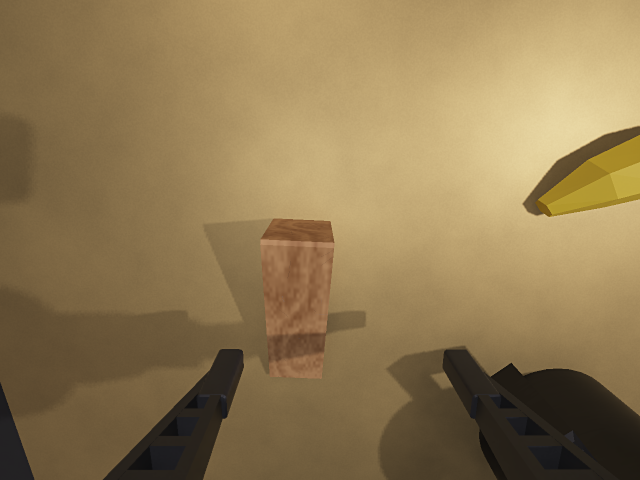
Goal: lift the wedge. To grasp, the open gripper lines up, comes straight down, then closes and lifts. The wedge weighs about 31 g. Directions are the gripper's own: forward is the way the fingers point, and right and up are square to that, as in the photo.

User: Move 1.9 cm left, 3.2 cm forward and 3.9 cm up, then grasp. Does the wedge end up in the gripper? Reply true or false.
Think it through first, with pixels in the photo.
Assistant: Open fingertips: [211, 239] and [384, 240]
Their height above the table: 1.3 cm
Way in: clear.
The fingers overlap it by 2.8 cm from their tips.
Width at the pads: 2.6 cm
Once gripped, the pads press on it head-on.
Weight: about 31 g
Center of mass: [298, 289], 2.3 cm horizontally from the middle of where it's gripped
The pads can hold that.
Answer: true

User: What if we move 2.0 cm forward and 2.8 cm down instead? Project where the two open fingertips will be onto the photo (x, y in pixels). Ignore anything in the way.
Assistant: [255, 389] and [423, 389]

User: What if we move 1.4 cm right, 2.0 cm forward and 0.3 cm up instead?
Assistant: [285, 327] and [460, 327]
